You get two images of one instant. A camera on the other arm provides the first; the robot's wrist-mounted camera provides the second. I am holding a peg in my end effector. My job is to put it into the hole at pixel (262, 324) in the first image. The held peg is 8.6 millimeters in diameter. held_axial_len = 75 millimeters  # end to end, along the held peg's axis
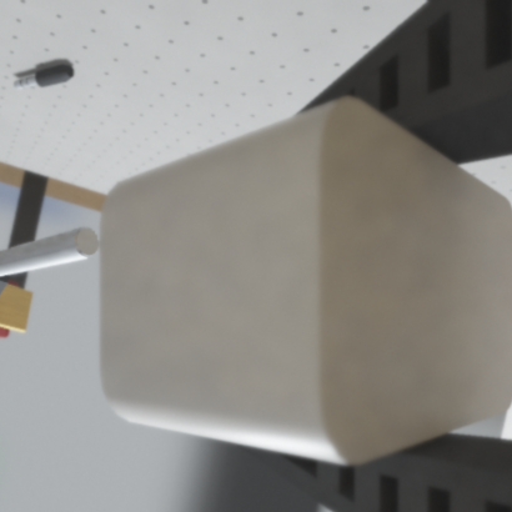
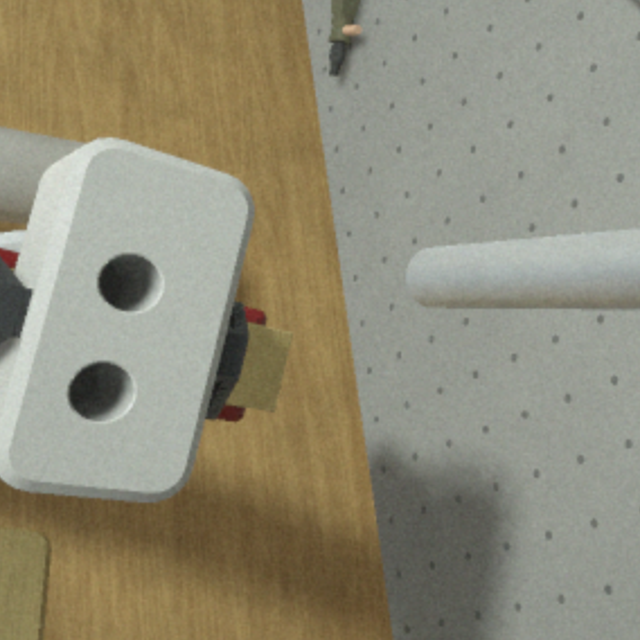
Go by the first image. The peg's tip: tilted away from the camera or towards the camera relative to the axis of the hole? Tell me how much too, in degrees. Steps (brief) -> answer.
Tip at (88, 241)
50 mm back along its center line: (5, 262)
If it were straight, that would be at (5, 262)
The difference has a component of 0.0 px towards the camera
At about 2.56 px/mm, that's 0.0 / 2.56 = 0.0 mm
Its rear end leans asin(0.0 / 50) = 0° that way
Answer: 0°
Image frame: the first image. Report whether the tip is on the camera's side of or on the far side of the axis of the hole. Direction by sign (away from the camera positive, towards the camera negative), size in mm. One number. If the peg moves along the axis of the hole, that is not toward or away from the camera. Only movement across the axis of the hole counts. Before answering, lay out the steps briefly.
The first image: tip at (88, 241), hole at (262, 324)
The second image: tip at (430, 277), hole at (131, 283)
Let g be the gap along the axis, d the offset away from the first image's camera, and s the offset downward in the first image
s ≈ -22.8 mm
In the first image it looks 46.5 mm out along the axis: 0.83 g - 0.56 d - 0.08 s = 46.5
In the second image it looks 2.0 mm across the axis (down is positive): -0.88 d - 0.48 s = 2.0
Solving: g = 60.7 mm, d = 10.2 mm
Answer: 10.2
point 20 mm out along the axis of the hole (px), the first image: (180, 326)
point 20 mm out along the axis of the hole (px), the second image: (163, 281)
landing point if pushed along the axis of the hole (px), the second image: (269, 284)
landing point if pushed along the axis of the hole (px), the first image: (281, 194)
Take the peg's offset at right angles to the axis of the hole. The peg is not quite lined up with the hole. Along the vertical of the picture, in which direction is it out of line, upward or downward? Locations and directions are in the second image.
Downward
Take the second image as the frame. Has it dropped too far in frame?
Yes
